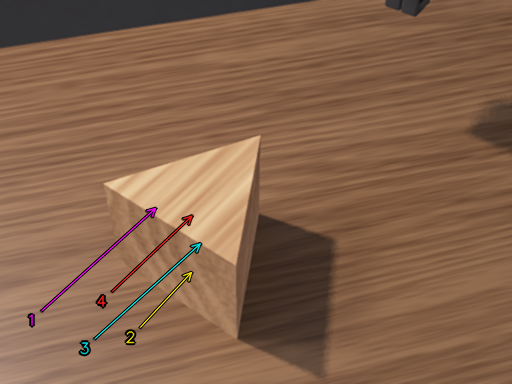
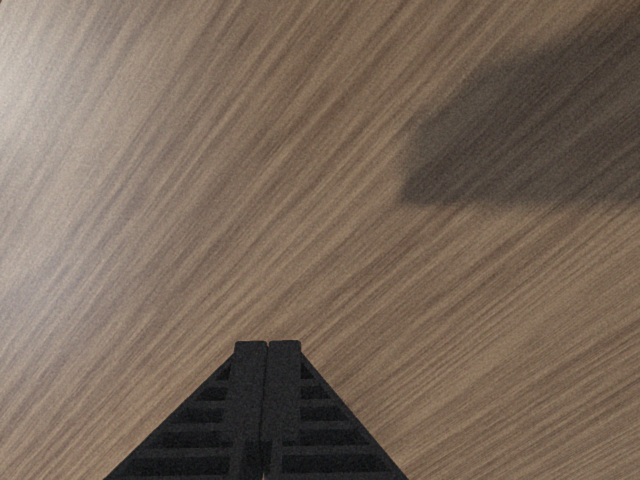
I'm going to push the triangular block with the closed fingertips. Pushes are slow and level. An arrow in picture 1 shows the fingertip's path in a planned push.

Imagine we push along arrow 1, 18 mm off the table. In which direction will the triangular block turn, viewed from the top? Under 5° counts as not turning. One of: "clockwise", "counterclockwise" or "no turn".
clockwise
